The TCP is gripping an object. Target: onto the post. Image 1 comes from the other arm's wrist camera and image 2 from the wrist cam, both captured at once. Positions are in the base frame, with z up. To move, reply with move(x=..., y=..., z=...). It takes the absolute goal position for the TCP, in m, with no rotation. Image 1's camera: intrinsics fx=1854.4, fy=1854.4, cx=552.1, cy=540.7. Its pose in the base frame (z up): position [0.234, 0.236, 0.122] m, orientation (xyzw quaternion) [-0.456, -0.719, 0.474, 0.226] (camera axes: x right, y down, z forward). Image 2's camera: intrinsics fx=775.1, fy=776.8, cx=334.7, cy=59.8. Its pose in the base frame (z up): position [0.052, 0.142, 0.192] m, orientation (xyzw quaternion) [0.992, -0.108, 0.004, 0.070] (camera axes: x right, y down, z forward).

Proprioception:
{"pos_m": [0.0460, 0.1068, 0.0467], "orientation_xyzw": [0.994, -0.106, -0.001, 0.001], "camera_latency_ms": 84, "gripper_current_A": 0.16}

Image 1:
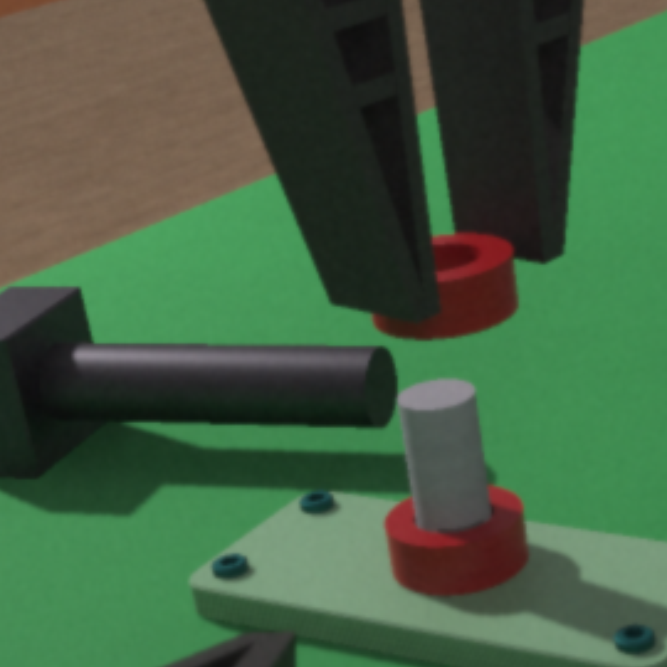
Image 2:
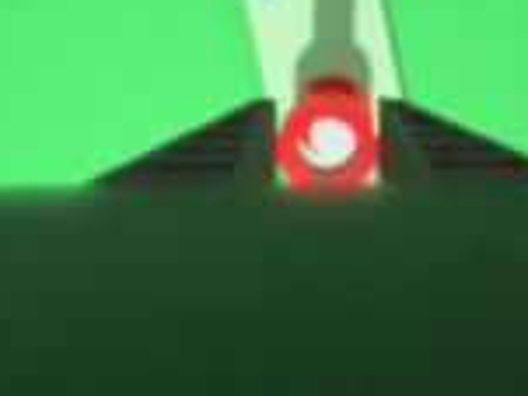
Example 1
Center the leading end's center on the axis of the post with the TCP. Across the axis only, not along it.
move(x=0.0473, y=0.1043, z=0.0467)
